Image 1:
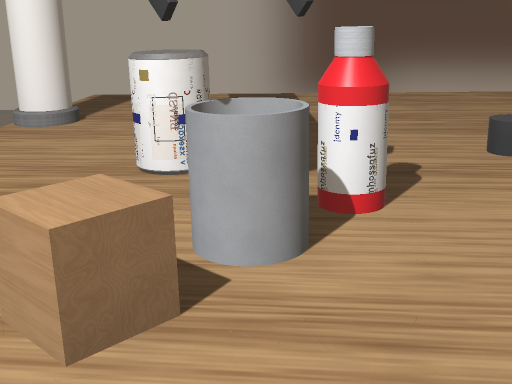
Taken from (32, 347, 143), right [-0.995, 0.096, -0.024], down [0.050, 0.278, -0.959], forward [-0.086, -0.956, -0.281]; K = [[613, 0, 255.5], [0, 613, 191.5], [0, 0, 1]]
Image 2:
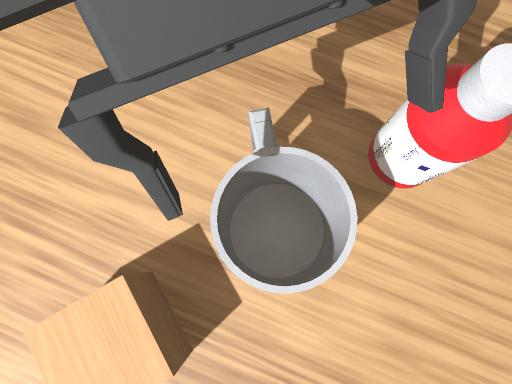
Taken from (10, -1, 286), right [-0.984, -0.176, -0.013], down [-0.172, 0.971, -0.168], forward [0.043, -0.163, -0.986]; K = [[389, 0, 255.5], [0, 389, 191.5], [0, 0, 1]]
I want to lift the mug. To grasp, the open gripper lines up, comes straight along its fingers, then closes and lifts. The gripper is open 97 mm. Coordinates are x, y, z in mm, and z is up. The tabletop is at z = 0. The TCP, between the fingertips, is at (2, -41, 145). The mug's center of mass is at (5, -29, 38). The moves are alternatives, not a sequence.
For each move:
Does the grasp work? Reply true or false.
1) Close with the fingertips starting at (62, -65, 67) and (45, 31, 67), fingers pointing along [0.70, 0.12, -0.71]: false
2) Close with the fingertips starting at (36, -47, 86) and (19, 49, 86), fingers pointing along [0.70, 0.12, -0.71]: false
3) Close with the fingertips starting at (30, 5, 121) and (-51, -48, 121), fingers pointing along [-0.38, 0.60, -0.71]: false
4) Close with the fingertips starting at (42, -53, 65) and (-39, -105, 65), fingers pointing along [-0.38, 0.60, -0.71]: true
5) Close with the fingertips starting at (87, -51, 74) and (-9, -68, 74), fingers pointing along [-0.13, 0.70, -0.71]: true
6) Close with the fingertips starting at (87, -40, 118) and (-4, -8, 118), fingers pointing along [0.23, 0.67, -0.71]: false
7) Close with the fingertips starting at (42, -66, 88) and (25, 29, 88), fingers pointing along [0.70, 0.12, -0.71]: false
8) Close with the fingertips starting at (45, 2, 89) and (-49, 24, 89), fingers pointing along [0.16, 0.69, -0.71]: false
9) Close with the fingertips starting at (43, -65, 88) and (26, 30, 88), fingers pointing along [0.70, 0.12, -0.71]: false
